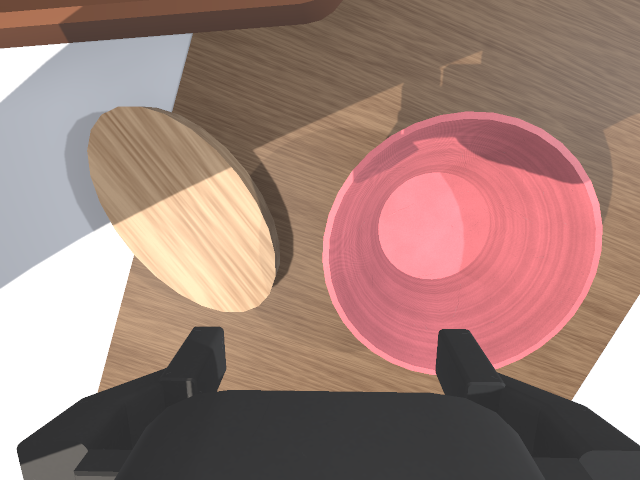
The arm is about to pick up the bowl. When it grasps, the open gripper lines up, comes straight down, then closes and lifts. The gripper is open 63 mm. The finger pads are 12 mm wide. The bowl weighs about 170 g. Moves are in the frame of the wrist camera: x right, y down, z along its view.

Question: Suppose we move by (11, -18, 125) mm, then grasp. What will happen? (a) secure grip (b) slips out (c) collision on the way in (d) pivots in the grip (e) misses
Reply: d
